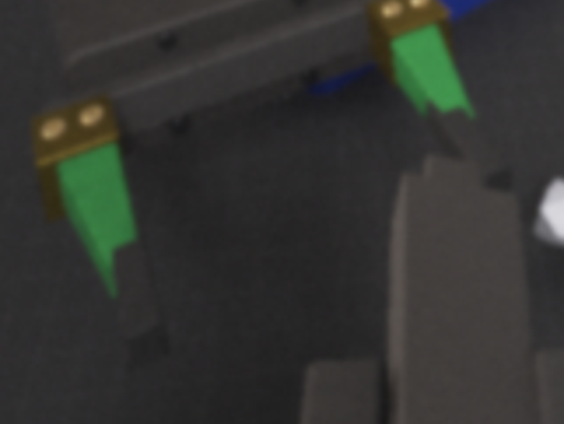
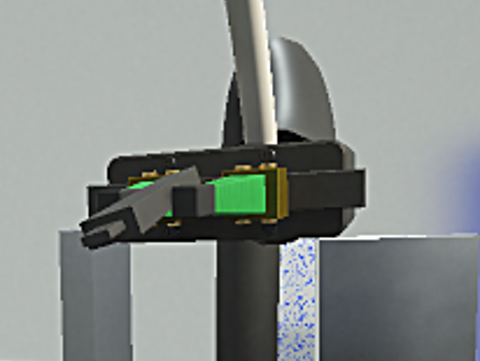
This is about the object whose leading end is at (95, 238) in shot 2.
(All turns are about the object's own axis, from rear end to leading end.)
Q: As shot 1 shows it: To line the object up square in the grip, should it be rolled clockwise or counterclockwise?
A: Counterclockwise
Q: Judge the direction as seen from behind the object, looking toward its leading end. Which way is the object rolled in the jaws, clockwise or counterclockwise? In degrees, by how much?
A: Clockwise, 14.7°
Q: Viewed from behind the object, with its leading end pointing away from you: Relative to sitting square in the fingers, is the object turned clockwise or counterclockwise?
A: Clockwise
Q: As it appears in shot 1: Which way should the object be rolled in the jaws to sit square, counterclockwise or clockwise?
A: Counterclockwise
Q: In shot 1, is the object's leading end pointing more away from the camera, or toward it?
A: Away
